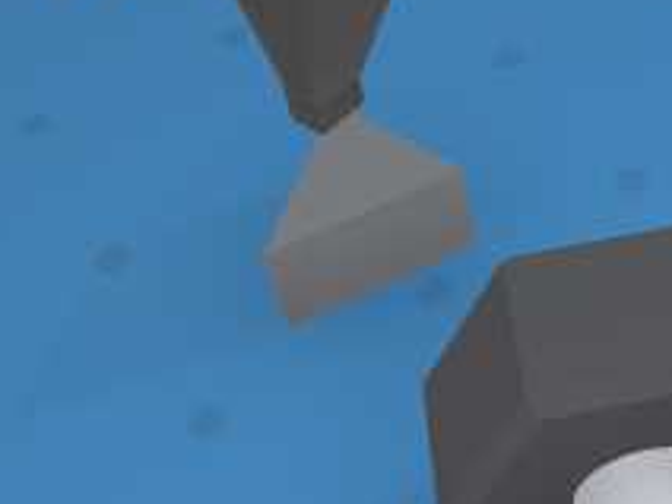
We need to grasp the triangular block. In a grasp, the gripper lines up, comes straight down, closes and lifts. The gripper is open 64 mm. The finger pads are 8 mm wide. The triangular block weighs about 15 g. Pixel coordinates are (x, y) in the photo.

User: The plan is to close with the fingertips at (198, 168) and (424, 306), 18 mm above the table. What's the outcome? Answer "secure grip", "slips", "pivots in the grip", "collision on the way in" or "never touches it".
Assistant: secure grip
